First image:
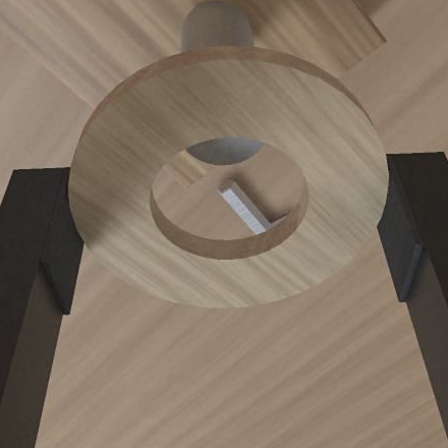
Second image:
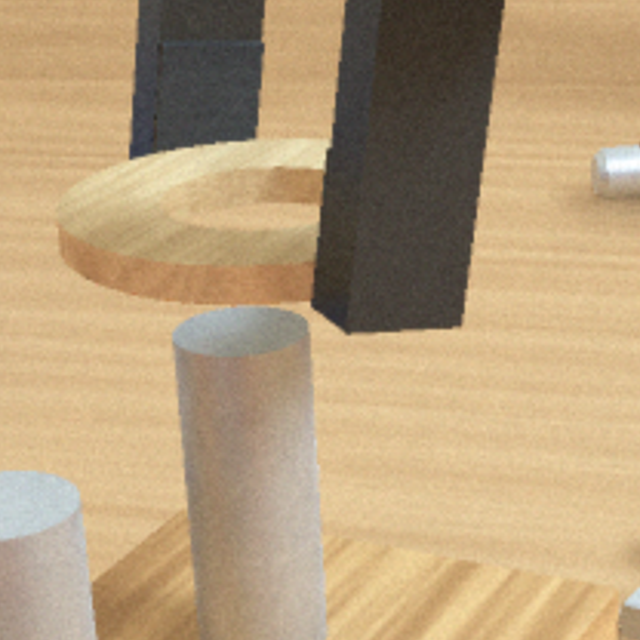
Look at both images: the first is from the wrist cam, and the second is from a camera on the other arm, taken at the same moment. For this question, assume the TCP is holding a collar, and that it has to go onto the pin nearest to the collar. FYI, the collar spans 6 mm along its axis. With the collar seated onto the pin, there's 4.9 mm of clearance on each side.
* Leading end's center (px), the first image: [228, 184]
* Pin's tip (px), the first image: [223, 126]
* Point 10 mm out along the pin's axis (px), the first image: [225, 152]
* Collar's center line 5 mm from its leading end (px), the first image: [229, 201]
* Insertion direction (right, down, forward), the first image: [-0.03, -0.53, 0.85]
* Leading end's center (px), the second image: [265, 234]
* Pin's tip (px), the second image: [240, 330]
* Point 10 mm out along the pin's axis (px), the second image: [236, 266]
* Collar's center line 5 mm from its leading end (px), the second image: [263, 201]
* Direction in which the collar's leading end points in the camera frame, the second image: [0.05, 0.89, 0.45]
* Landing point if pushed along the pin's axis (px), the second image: [271, 323]
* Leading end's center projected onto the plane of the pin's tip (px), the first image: [224, 145]
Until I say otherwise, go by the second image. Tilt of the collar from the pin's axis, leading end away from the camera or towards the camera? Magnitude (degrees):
0°
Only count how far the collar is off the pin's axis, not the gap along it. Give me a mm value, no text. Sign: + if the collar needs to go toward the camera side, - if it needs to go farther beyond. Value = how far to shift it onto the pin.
1.9
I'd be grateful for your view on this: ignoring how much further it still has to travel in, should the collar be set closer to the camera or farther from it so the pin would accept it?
closer
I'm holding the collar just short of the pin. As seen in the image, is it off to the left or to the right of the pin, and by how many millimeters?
To the right, 4.6 mm
